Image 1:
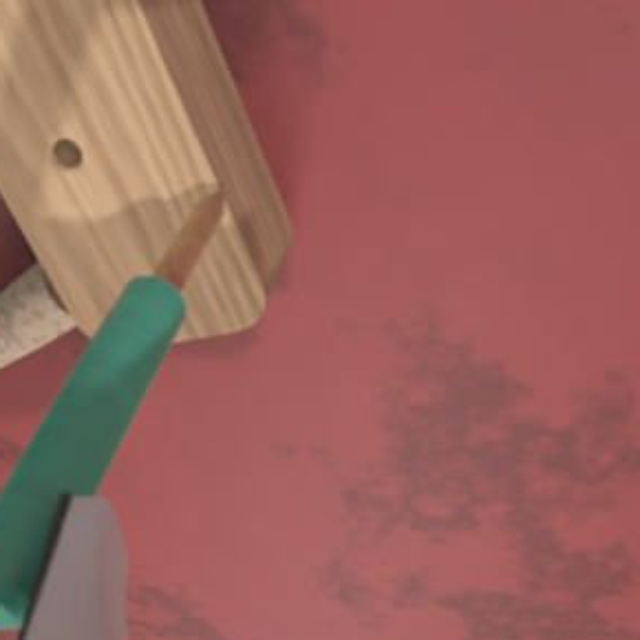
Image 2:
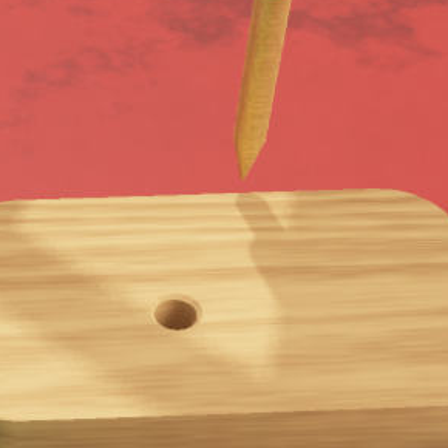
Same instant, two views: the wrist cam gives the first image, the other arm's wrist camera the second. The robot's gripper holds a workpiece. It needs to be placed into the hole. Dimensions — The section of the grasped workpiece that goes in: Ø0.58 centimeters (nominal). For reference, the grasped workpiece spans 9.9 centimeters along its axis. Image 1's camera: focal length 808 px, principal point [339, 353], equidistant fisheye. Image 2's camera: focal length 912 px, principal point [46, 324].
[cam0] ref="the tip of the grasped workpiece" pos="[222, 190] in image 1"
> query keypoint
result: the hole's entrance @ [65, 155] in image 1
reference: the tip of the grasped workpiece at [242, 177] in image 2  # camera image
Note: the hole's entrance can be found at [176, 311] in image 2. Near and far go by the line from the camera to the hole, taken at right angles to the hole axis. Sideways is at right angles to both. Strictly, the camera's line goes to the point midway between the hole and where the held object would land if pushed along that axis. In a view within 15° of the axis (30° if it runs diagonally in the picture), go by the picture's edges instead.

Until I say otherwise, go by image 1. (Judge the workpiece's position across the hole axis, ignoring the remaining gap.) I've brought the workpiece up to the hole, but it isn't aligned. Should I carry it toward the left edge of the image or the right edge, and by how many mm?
The left edge, 30.3 mm
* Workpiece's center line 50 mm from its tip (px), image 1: [130, 346]
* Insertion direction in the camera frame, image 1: [0.17, -0.63, 0.76]
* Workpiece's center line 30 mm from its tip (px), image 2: [267, 26]
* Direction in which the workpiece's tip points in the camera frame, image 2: [0.02, 0.70, 0.71]
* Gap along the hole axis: 2.3 mm
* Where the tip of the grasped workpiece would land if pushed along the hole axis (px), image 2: [240, 187]
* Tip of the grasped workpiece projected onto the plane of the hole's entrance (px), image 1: [225, 185]
